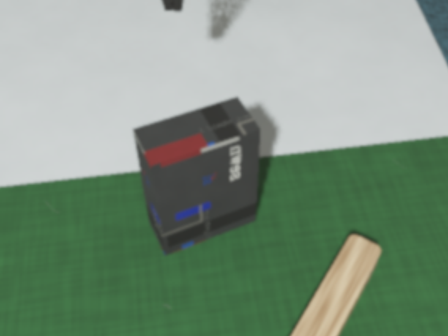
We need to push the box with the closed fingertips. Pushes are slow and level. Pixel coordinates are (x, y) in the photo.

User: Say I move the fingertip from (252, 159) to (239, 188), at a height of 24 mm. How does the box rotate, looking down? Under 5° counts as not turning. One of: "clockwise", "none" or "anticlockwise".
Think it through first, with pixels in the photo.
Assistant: In the photo, it goes mostly down.
The center of mass is at (199, 179). Projected to the push's height, it's at (201, 199).
The push's line passes right of the center of mass.
Pushing down, right of the center of mass, turns it clockwise.
Answer: clockwise
